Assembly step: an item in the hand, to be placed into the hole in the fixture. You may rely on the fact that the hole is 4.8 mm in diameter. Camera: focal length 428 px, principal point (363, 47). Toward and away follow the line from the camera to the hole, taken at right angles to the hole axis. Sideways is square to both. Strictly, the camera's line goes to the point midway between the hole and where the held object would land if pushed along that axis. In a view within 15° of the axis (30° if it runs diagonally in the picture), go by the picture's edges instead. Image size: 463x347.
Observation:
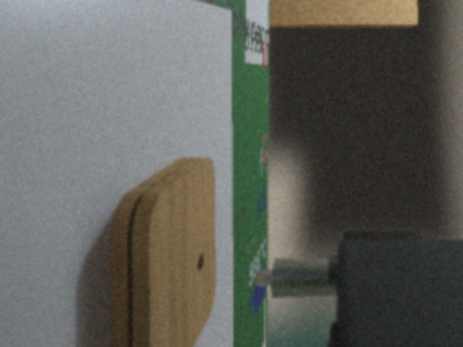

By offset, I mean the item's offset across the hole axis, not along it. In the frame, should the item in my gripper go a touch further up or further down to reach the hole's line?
up
